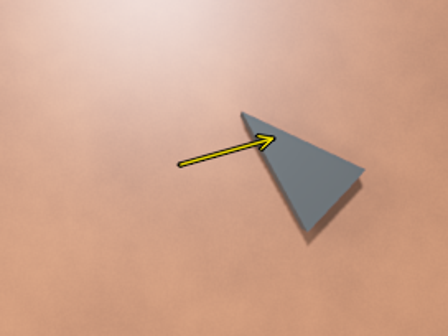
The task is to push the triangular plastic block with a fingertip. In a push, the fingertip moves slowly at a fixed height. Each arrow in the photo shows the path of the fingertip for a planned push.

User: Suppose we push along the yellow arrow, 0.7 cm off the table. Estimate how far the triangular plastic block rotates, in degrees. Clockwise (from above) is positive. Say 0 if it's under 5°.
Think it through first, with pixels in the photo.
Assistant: The push goes from (180, 164) to (272, 138).
In the photo, it goes mostly right.
The center of mass is at (302, 171).
The push's line passes above the center of mass.
Pushing right, above the center of mass, turns it clockwise.
Answer: 28
